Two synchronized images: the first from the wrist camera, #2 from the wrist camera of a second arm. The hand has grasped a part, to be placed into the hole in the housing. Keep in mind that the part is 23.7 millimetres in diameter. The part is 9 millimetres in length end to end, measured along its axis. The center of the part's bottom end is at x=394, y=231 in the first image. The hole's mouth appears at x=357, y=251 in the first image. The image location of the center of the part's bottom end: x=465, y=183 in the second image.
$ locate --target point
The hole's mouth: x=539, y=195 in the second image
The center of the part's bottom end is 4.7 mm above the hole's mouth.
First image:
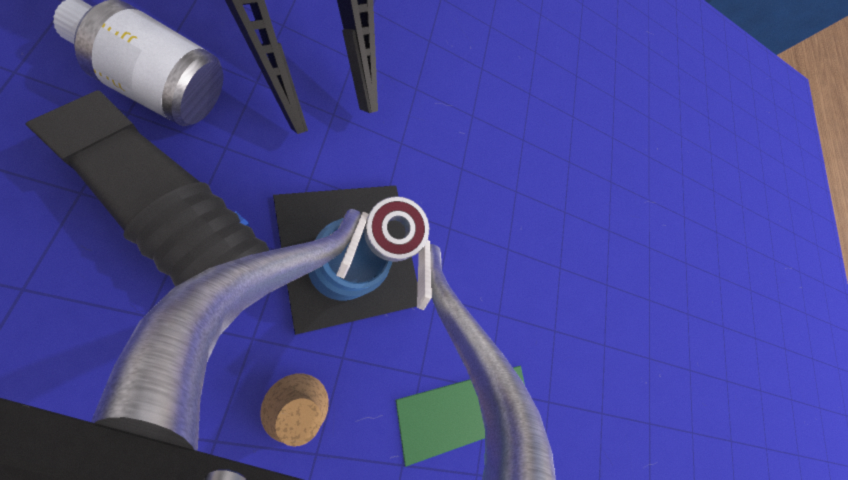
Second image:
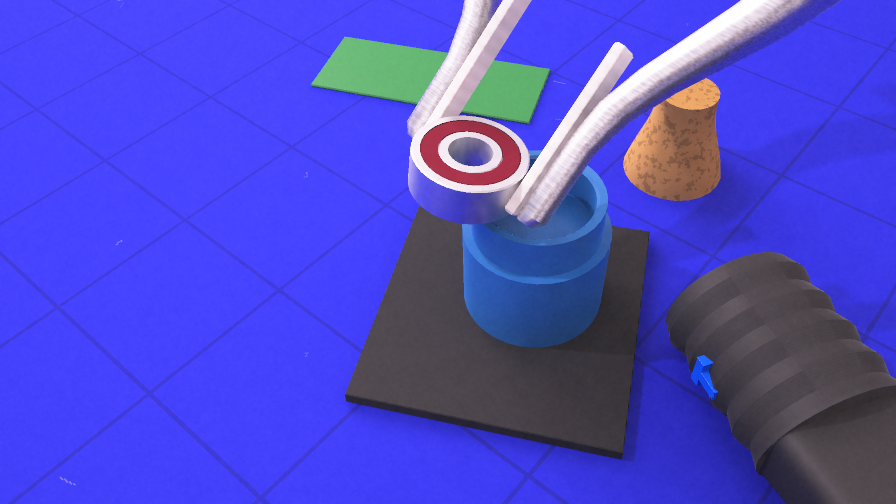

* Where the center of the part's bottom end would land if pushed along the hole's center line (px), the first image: x=390, y=234

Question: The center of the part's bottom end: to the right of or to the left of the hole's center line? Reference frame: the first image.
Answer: Right

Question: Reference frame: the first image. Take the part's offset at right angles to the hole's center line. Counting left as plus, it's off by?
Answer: -13.0 mm

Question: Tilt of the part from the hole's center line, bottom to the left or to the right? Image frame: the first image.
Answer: Right

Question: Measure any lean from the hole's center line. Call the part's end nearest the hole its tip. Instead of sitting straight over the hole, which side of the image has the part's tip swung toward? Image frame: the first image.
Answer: Right
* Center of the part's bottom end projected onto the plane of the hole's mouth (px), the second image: x=465, y=200
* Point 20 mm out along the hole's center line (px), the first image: x=370, y=239
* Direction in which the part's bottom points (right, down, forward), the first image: [-0.27, 0.15, 0.95]
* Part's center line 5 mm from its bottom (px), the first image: x=396, y=229
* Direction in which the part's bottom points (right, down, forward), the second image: [-0.10, 0.69, 0.72]

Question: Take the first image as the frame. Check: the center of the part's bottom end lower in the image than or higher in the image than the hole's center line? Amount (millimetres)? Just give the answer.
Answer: Higher, 8.1 mm

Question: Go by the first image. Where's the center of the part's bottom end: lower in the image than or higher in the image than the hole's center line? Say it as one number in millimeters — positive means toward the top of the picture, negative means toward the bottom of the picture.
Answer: 8.1

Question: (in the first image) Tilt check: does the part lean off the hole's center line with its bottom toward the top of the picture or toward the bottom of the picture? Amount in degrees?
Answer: Up, 5°

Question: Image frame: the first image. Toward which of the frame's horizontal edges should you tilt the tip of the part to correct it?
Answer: Toward the bottom edge
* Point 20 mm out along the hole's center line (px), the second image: x=544, y=119
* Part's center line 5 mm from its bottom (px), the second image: x=468, y=165

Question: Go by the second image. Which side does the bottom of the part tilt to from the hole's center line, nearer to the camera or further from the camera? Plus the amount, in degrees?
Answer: Nearer, 2°

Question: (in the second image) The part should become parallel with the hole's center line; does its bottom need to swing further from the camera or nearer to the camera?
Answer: Further
